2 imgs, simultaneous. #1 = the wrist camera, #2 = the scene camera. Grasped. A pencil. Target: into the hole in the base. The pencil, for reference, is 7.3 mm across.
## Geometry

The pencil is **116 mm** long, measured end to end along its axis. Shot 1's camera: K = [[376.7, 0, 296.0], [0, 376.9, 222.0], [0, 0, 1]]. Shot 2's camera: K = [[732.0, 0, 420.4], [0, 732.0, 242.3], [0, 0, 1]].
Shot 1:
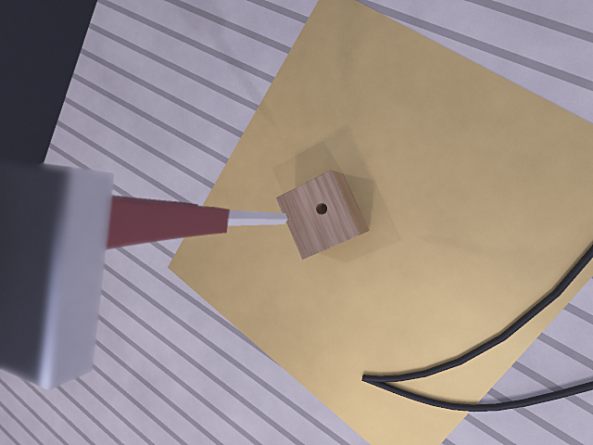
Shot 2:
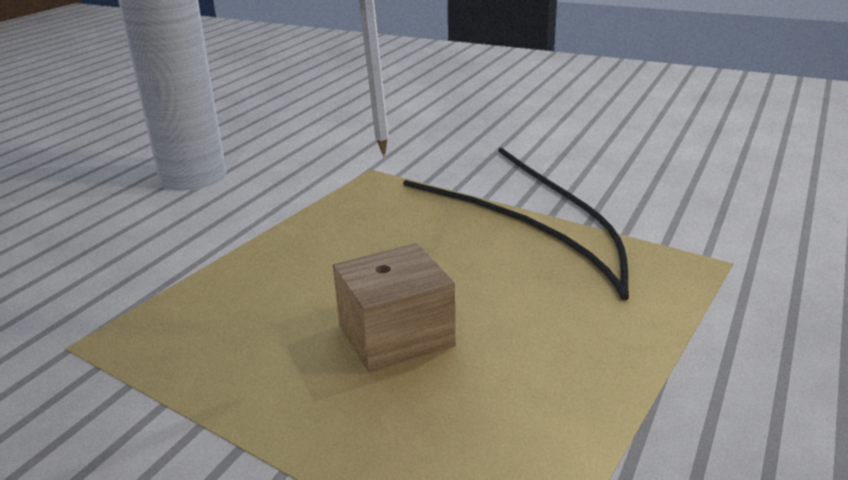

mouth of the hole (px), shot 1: [321, 208]
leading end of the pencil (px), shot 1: [289, 218]
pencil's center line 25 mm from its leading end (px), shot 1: [272, 218]
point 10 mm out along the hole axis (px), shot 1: [317, 209]
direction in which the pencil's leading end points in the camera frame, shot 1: [0.35, 0.00, 0.94]
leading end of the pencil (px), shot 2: [384, 158]
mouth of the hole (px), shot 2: [383, 269]
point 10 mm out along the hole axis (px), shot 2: [381, 254]
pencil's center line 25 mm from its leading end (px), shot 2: [379, 113]
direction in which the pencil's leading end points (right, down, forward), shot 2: [0.08, 0.86, 0.51]
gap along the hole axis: 67.8 mm
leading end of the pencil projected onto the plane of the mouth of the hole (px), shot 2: [391, 269]
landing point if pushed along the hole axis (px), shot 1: [321, 215]
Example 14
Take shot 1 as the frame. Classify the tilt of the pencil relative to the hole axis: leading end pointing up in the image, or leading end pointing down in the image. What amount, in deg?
2.7° down
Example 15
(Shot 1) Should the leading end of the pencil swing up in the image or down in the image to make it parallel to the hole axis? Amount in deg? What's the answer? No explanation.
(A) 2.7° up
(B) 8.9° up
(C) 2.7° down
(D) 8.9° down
A
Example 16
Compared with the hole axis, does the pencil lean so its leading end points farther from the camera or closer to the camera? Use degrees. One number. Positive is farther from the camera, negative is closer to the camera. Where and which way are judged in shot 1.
-0.5
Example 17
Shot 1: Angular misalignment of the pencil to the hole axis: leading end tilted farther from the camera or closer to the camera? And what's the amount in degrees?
0.5° closer
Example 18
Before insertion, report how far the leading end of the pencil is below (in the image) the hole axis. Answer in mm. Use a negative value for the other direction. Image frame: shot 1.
4.7
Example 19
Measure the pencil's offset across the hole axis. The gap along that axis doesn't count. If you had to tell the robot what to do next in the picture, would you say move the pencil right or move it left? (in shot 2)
I'd say move it left.
